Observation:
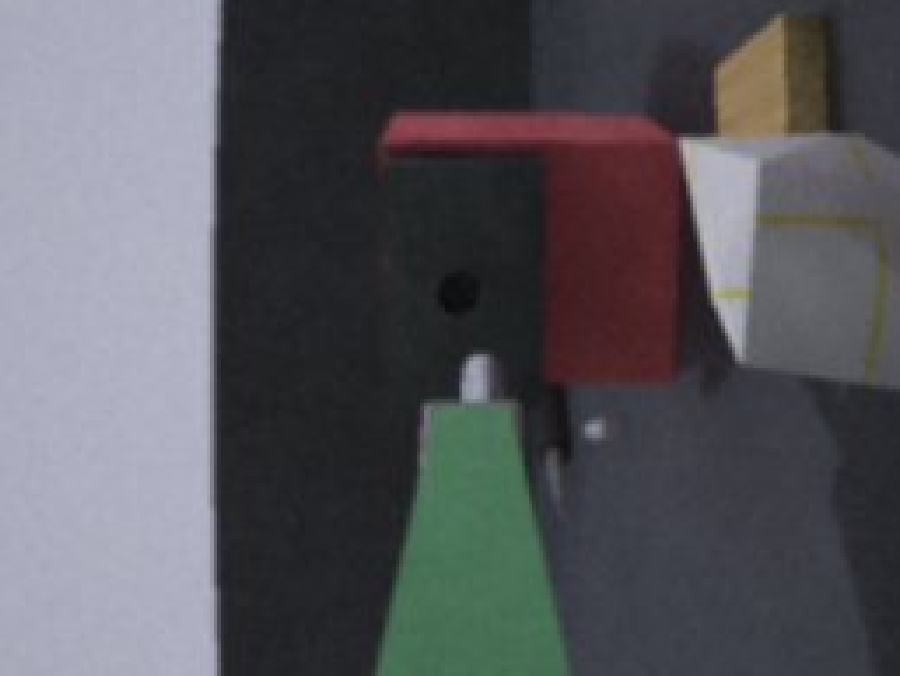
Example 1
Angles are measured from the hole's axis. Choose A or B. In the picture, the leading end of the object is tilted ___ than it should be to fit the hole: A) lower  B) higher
B

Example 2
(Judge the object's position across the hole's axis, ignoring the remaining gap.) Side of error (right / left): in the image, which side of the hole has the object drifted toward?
Right
